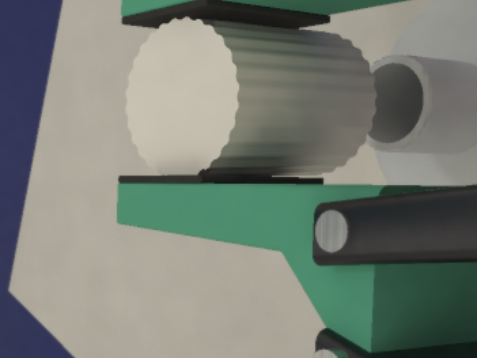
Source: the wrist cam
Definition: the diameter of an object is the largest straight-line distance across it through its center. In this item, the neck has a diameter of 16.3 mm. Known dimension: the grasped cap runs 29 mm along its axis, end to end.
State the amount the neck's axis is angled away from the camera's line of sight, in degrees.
39
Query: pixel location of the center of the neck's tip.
(389, 103)
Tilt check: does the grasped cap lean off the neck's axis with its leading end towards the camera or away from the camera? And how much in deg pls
5° away
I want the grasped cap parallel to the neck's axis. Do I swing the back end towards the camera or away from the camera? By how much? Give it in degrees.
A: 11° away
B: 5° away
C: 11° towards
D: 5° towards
B
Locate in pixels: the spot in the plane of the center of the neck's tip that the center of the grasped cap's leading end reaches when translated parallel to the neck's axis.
(407, 111)
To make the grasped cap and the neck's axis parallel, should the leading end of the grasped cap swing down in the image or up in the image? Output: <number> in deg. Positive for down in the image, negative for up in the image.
+1
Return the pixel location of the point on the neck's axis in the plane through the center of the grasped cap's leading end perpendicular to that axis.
(297, 95)
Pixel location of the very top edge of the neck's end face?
(396, 53)
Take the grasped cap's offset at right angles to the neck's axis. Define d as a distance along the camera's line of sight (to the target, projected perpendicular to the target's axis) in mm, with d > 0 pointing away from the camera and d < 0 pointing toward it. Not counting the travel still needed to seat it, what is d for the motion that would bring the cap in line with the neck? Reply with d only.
4
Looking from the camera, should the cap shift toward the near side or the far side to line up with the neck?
Far side
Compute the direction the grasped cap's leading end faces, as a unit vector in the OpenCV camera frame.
[0.80, -0.08, 0.59]
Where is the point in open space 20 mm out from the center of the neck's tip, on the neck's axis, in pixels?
(305, 96)
